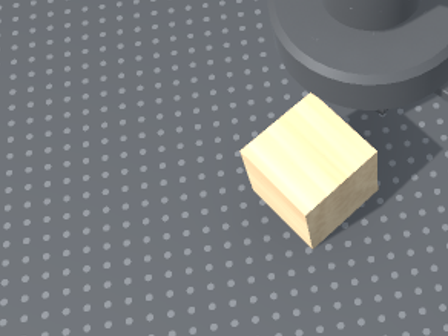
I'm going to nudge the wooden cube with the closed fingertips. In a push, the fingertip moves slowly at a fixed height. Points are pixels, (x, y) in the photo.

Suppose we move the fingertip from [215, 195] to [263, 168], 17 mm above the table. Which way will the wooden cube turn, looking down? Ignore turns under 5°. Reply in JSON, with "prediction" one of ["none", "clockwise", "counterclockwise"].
{"prediction": "clockwise"}

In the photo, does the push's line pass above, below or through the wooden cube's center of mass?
Above it

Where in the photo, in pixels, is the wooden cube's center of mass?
[312, 171]

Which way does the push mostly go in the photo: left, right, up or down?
right
